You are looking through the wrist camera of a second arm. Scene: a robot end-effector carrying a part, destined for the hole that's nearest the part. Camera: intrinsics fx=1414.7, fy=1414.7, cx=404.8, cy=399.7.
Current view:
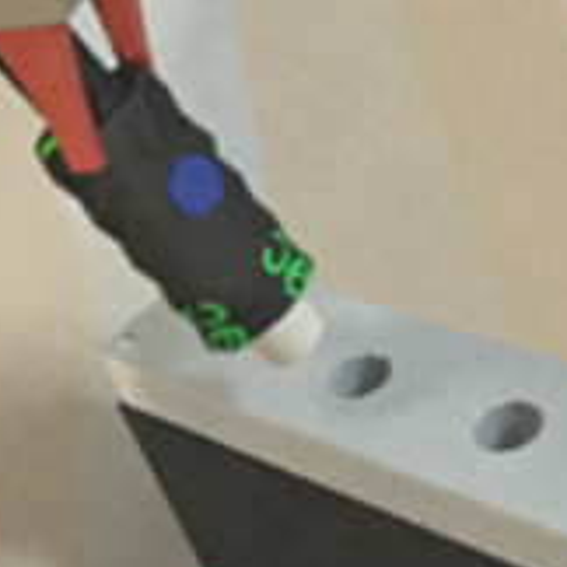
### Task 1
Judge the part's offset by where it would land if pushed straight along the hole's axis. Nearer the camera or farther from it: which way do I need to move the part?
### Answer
Farther from it.
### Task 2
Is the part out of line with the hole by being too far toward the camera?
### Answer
Yes
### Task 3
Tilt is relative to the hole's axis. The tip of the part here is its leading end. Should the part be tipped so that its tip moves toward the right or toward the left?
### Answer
Its tip should move toward the left.
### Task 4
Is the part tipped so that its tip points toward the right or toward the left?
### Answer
Its tip points toward the right.
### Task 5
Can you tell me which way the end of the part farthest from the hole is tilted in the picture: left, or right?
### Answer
Left
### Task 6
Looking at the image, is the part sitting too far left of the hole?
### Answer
Yes
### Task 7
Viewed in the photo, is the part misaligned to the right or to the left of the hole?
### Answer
Left
